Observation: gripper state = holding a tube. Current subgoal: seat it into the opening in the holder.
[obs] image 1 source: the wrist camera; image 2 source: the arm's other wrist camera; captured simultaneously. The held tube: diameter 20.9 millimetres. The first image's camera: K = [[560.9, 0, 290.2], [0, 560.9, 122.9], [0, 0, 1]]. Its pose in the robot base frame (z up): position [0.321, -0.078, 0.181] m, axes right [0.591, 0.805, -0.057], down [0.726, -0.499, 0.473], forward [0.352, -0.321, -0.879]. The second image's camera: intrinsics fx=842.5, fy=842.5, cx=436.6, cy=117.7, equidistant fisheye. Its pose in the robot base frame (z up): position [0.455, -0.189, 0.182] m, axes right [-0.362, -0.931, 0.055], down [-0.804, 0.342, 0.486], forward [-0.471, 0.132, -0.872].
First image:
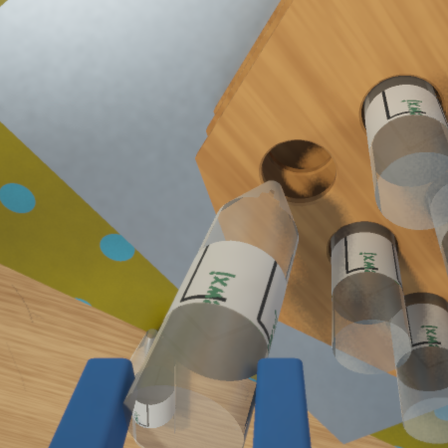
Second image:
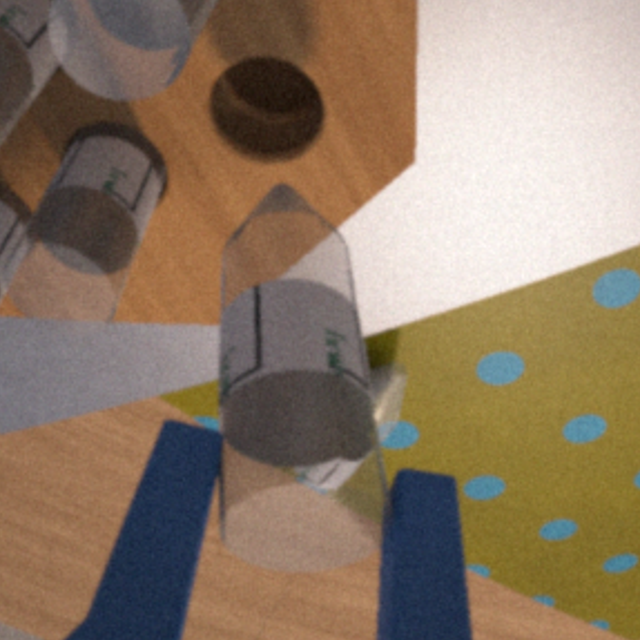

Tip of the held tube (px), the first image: (272, 188)
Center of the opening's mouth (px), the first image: (298, 173)
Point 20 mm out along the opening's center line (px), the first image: (295, 214)
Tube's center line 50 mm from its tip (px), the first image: (217, 335)
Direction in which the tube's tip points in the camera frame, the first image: [0.19, -0.46, 0.87]
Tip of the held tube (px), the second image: (282, 195)
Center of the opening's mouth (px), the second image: (265, 111)
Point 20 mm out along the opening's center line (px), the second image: (251, 167)
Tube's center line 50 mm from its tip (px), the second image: (296, 411)
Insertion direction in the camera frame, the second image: [-0.06, -0.49, 0.87]
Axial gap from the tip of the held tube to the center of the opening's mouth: 17.2 mm
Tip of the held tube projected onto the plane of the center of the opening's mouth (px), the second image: (291, 145)
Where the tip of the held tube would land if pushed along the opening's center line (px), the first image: (277, 155)
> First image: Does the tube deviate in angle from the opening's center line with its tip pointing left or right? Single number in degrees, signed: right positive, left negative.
7
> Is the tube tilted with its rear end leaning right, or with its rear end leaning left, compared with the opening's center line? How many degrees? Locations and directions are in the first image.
Left, 7°
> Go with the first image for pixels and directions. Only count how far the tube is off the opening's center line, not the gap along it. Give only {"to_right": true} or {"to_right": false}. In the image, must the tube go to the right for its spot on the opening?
{"to_right": true}
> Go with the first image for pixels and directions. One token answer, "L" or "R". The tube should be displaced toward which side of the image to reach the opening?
R
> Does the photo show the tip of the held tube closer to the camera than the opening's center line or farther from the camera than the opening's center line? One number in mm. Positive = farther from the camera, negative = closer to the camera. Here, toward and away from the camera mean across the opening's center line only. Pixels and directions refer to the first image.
-5.7
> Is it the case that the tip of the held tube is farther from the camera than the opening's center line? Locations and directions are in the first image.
No
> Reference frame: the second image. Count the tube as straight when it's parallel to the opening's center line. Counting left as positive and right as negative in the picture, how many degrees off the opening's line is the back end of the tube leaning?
-7°
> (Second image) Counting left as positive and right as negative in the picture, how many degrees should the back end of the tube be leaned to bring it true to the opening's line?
7°
